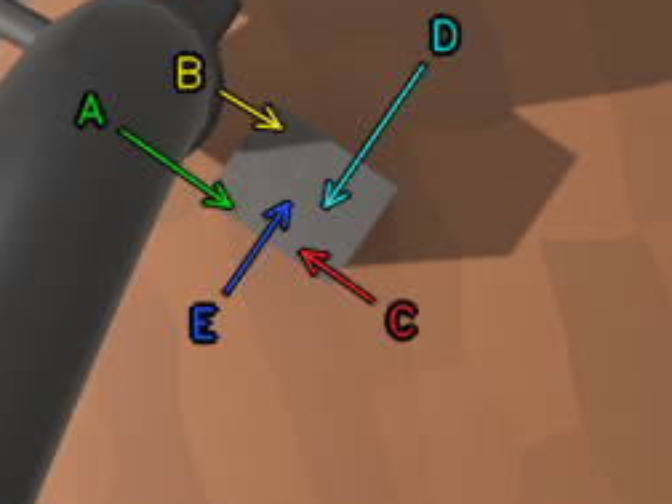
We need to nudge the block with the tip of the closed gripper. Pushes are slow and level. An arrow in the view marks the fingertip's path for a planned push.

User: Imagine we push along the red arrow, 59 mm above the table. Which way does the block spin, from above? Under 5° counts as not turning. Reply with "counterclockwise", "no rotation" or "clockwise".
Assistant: clockwise
